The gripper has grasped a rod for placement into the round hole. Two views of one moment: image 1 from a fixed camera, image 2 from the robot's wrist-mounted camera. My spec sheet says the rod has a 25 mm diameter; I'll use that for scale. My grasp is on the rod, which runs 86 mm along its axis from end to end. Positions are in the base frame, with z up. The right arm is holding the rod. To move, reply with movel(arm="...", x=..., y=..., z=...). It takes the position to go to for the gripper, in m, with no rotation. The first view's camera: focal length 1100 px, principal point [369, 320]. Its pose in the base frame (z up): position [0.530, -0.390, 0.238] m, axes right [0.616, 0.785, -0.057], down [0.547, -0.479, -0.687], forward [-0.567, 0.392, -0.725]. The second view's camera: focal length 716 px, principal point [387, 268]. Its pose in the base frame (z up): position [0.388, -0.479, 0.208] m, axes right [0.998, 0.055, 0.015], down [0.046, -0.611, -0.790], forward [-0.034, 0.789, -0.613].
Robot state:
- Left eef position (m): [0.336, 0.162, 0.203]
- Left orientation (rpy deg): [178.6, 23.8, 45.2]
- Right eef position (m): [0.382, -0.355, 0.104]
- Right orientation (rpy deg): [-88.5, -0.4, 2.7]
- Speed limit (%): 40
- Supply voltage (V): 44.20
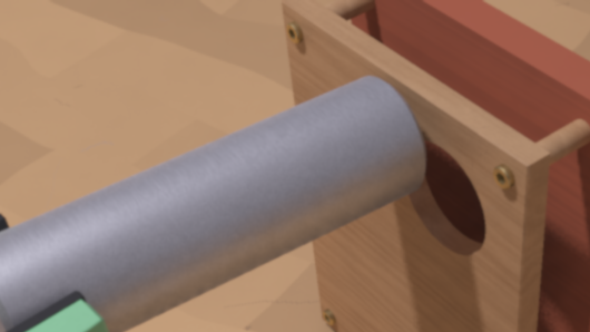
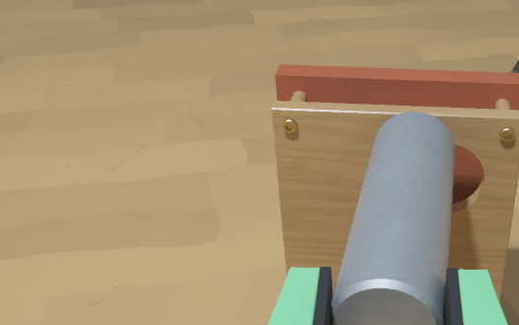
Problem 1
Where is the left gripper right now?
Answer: [0.336, 0.162, 0.203]
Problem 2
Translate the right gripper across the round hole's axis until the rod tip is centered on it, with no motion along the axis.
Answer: movel(arm="right", x=0.392, y=-0.355, z=0.090)
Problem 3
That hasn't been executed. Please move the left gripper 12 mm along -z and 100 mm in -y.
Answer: movel(arm="left", x=0.336, y=0.062, z=0.191)
